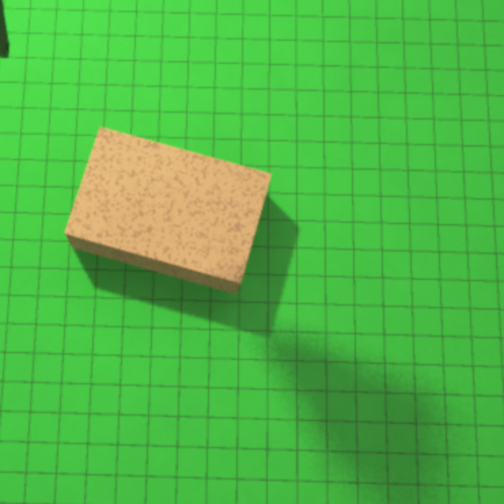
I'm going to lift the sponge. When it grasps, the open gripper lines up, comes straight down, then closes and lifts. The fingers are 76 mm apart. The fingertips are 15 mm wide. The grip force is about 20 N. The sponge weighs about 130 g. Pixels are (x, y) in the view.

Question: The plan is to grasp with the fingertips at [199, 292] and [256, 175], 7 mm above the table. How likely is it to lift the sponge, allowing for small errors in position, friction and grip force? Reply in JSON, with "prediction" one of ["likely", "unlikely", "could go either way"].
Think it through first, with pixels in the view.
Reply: Way in: clear.
The fingers overlap it by 20 mm from their tips.
Width at the pads: 65 mm
Once gripped, the pads press on it about 10° from head-on.
Weight: about 130 g
Center of mass: [169, 211], 35 mm horizontally from the middle of where it's gripped
The pads can hold that.
Answer: {"prediction": "likely"}
